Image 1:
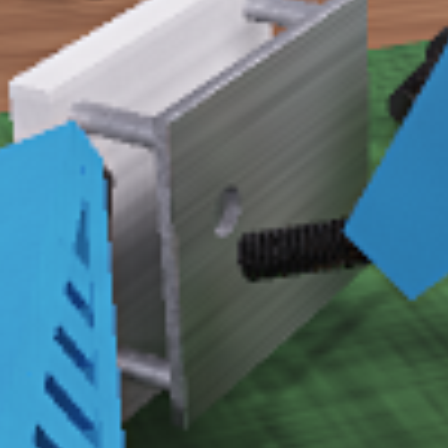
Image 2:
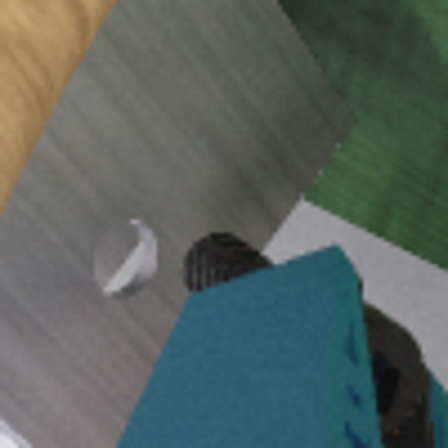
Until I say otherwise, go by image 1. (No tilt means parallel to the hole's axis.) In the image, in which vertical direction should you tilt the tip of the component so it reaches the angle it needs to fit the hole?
Up
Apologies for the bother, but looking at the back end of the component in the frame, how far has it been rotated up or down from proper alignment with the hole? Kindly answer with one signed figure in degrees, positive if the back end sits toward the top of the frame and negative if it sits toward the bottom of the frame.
+20°
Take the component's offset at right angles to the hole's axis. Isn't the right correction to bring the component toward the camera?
No
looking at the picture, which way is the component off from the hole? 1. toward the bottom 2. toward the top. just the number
1
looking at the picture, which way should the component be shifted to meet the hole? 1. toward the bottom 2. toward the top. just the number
2
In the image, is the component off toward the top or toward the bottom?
Bottom
